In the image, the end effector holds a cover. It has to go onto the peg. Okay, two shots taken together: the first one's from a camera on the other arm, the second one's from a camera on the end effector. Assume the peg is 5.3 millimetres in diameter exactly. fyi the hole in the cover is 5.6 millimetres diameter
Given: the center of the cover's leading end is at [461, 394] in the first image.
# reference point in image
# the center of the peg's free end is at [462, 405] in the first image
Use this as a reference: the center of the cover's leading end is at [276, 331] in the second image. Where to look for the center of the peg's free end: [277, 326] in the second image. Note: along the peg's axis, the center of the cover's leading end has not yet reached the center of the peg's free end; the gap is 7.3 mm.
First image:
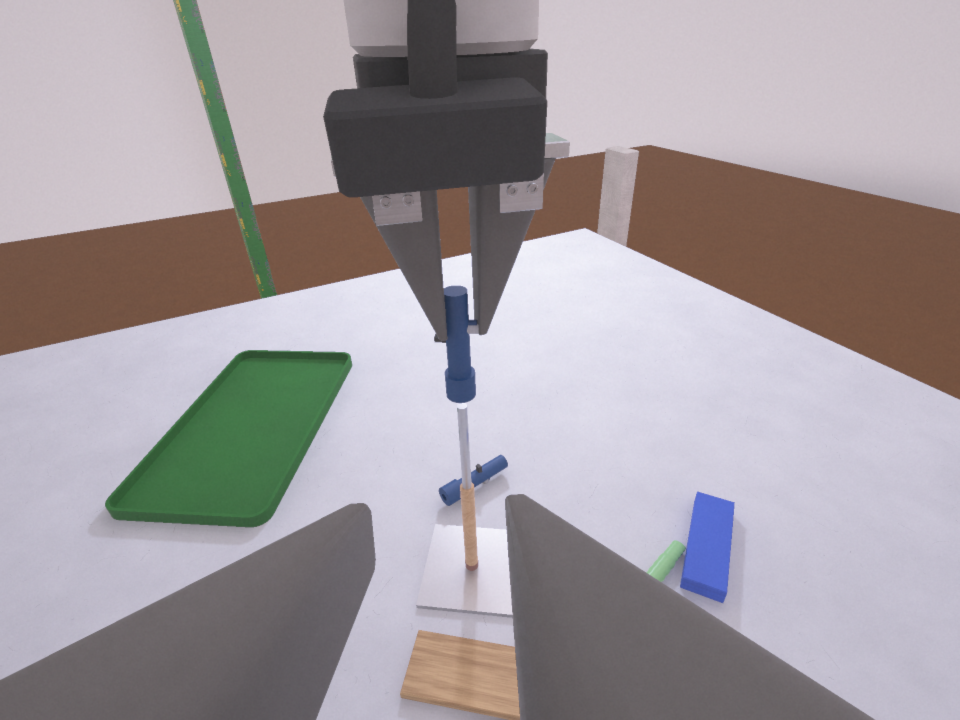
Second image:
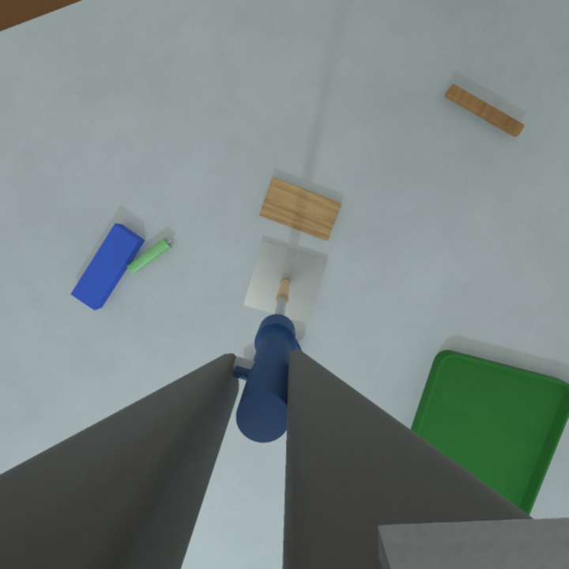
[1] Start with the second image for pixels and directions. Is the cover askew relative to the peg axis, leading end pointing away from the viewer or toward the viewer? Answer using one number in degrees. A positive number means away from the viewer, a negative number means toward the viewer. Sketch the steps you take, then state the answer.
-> If it were straight, the cover would be seen about 18° from end-on
It's seen about 18° from end-on
Its tail end leans 18 - 18 = 0°
Final answer: 0

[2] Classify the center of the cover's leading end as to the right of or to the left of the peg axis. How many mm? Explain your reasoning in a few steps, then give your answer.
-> Leading end at [276, 331], peg at [277, 326]
Gap along the axis ≈ 7.3 mm
Pushed straight on, it lands at [277, 326]
Its miss has a component of 0.0 px to the right
Scale that way ≈ 2.3 px/mm
Offset = 0.0 / 2.3 = 0.0 mm
Final answer: 0.0 mm

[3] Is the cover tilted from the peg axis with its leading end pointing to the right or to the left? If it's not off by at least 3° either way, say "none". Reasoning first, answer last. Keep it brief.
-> Leading end at [276, 331]
50 mm back along its center line: [265, 398]
If it were straight, that would be at [265, 398]
The difference has a component of 0.1 px to the right
At about 4.25 px/mm, that's 0.1 / 4.25 = 0.0 mm
Its tail end leans asin(0.0 / 50) = 0° that way
Final answer: none

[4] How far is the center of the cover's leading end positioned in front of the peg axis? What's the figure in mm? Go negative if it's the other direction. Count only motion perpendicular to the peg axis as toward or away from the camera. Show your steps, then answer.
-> The second image: leading end at [276, 331], peg at [277, 326]
The first image: leading end at [461, 394], peg at [462, 405]
Let g be the gap along the axis, d the offset away from the second image's camera, and s the offset to the right in the second image
s ≈ 0.0 mm
In the second image it looks 2.1 mm out along the axis: 0.29 g + 0.96 d = 2.1
In the first image it looks 5.7 mm out along the axis: 0.78 g + 0.62 d + 0.04 s = 5.7
Solving: g = 7.3 mm, d = 0.0 mm
Final answer: 0.0
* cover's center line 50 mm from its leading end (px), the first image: [455, 305]
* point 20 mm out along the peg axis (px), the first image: [460, 373]
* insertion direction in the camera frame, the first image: [0.03, 0.84, 0.55]
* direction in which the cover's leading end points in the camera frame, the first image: [0.03, 0.84, 0.55]
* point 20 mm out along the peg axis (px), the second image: [275, 342]
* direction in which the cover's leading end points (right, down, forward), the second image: [0.02, -0.11, 0.99]
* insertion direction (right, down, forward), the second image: [0.02, -0.11, 0.99]
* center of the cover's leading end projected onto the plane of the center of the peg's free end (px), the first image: [462, 405]
